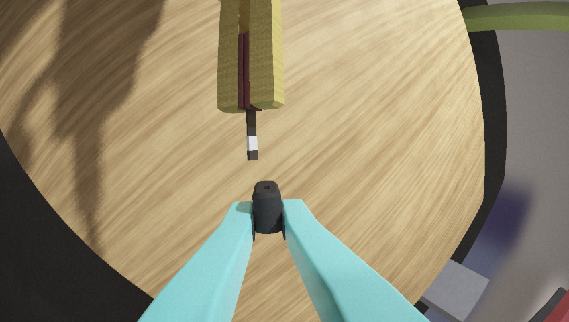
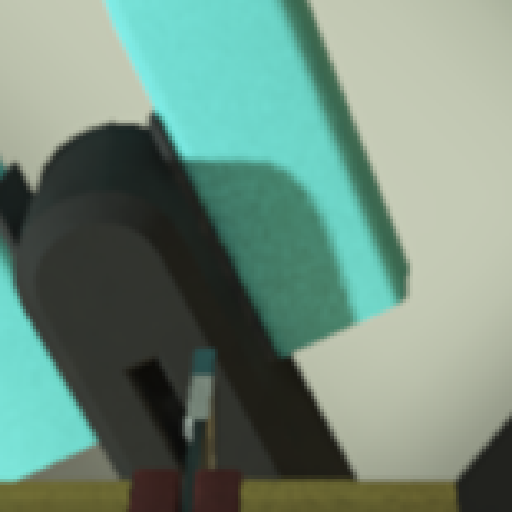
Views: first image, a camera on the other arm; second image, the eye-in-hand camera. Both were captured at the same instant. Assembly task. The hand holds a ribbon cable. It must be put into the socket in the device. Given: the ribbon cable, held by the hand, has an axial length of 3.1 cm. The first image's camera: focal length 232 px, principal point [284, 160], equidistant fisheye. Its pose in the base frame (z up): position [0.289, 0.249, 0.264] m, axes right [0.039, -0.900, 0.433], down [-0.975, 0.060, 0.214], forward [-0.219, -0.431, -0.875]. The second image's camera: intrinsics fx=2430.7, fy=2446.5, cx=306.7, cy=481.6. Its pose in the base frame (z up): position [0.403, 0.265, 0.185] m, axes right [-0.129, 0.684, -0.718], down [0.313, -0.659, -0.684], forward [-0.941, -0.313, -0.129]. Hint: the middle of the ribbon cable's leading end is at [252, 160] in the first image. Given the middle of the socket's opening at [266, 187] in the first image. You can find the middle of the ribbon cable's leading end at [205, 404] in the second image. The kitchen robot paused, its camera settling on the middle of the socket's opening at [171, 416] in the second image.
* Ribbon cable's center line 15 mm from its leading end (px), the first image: [251, 123]
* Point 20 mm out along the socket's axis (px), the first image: [264, 141]
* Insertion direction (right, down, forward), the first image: [0.04, 1.00, 0.06]
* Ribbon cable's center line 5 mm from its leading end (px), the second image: [202, 439]
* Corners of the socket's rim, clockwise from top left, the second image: [129, 371], [157, 358], [213, 459], [185, 472]
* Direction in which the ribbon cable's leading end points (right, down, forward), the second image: [0.00, -0.43, 0.90]
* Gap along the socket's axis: 12 mm
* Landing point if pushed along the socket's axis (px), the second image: [213, 325]
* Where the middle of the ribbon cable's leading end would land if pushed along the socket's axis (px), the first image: [254, 189]

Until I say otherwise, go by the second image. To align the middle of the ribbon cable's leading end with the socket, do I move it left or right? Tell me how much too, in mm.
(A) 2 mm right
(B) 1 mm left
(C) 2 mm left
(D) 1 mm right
C

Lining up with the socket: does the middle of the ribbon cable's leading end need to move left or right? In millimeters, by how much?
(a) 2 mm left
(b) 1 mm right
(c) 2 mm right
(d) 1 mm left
a

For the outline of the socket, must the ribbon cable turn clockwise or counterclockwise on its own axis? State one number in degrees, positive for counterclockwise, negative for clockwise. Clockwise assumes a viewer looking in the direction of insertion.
+26

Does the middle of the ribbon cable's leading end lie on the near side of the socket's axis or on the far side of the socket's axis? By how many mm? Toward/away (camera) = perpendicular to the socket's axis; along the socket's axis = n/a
7 mm to the near side

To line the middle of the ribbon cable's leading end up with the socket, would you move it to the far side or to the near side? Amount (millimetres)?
7 mm to the far side
